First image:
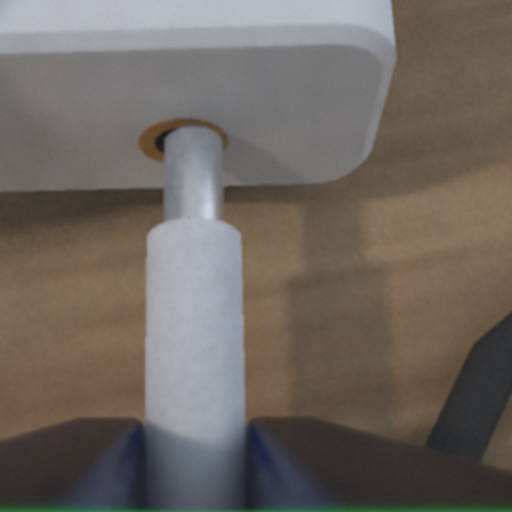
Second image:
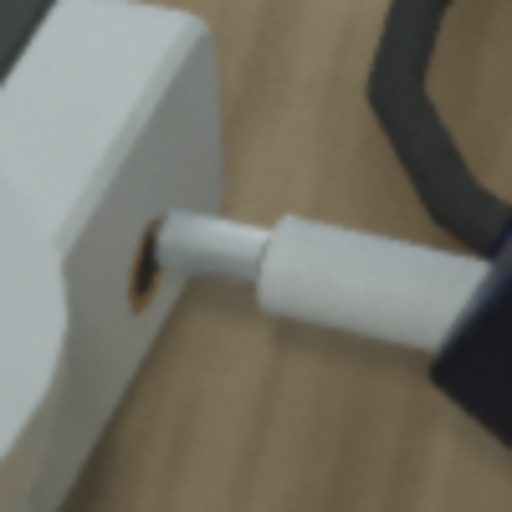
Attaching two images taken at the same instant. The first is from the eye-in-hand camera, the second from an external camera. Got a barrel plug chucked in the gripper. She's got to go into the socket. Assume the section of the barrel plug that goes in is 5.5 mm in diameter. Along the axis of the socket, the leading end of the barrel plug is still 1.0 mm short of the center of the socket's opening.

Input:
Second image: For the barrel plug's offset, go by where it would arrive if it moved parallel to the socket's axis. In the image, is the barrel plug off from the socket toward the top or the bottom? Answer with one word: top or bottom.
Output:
top
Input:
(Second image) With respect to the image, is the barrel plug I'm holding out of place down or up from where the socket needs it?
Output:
up
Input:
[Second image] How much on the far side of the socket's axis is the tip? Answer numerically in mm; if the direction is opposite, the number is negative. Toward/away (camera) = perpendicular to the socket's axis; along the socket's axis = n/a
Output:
-1.5
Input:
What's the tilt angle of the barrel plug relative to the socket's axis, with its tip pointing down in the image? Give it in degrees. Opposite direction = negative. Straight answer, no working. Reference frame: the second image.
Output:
-1
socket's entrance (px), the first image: x=183, y=142
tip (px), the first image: x=193, y=135
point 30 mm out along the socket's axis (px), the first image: x=189, y=436
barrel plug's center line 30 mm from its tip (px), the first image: x=195, y=438
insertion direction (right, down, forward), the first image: [-0.01, -0.93, 0.36]
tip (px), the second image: x=160, y=236
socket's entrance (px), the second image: x=147, y=266
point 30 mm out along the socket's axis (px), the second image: x=466, y=337
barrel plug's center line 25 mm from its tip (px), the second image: x=425, y=298
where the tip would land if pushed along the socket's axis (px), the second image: x=149, y=234
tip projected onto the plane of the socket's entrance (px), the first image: x=193, y=125
